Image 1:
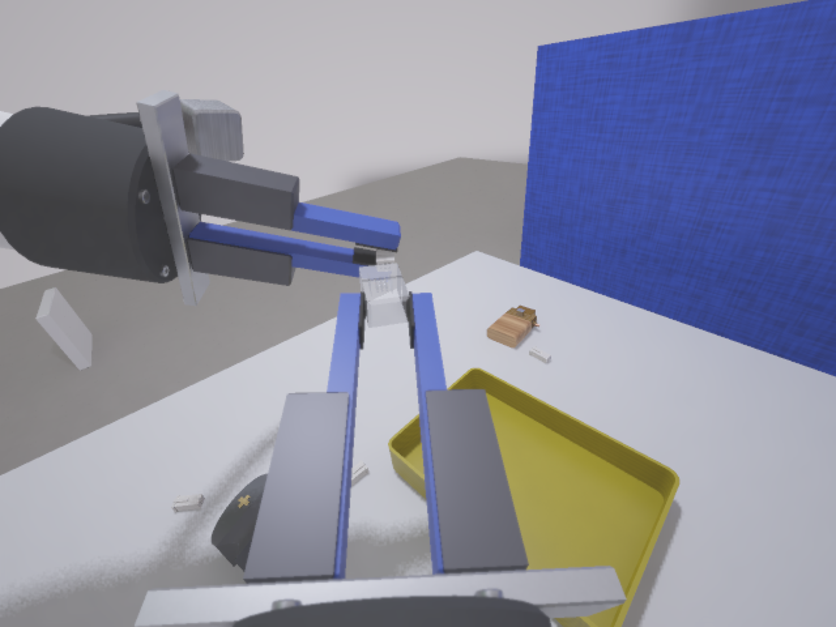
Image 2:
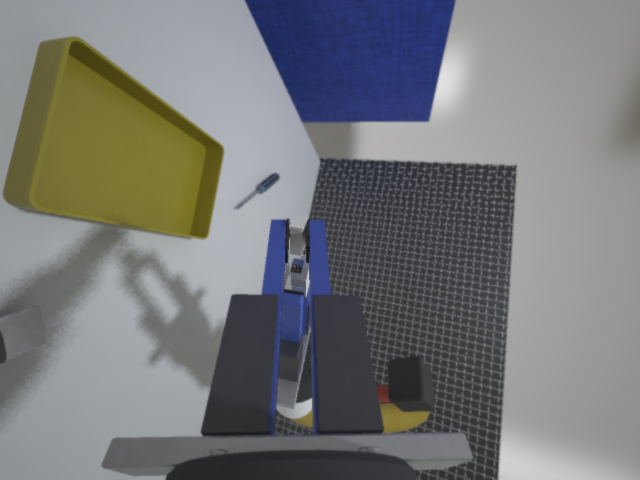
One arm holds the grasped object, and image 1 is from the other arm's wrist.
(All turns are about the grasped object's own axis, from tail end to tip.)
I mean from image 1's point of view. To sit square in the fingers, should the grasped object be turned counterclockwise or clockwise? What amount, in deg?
Clockwise, 15°
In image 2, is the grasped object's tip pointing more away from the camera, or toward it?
Away
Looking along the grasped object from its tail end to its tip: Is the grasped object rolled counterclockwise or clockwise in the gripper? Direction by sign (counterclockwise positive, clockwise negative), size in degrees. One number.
-15
